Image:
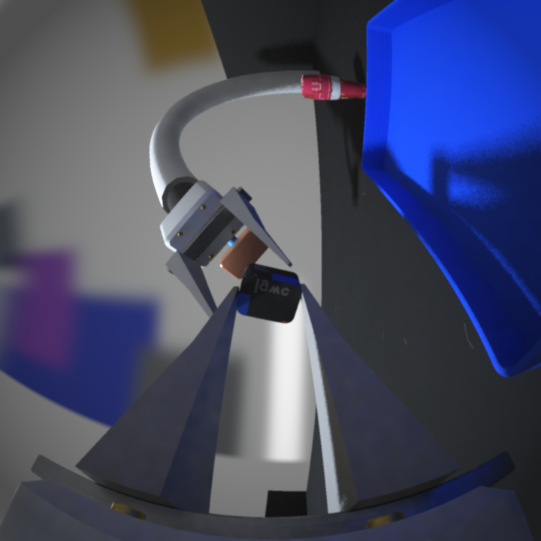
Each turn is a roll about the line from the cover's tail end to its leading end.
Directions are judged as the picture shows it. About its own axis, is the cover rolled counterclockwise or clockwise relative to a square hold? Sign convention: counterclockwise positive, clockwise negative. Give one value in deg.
-16
